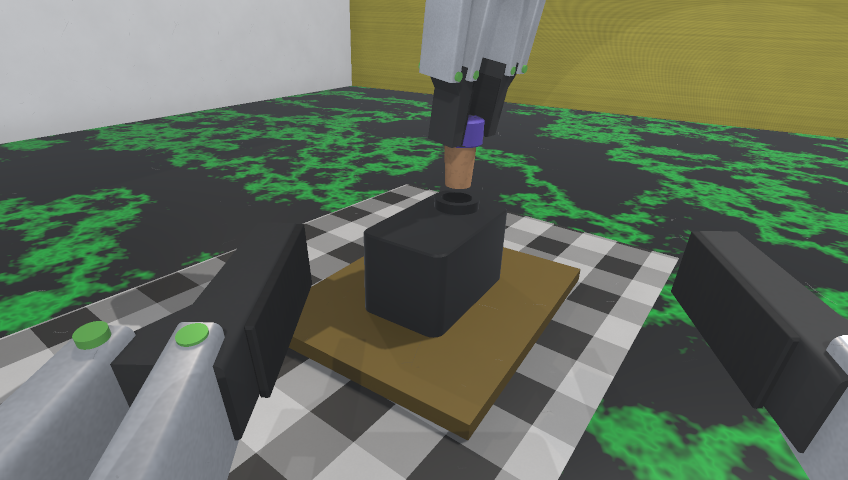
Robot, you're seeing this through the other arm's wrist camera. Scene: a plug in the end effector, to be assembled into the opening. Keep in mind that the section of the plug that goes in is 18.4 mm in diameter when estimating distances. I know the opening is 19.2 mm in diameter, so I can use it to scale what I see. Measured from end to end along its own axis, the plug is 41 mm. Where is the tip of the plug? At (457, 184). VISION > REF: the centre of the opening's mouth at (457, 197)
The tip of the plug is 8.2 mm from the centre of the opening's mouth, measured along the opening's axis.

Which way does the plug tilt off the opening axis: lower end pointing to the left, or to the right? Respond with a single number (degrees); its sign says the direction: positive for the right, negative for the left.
-0.1
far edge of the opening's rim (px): (457, 192)
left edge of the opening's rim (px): (441, 196)
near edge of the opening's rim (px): (456, 202)
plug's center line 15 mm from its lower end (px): (459, 161)
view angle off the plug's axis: 71.6°
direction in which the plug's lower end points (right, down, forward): [-0.03, 0.92, 0.40]
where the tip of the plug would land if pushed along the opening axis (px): (457, 197)
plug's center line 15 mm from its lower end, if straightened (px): (459, 161)
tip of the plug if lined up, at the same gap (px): (457, 184)
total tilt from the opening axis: 0.1°
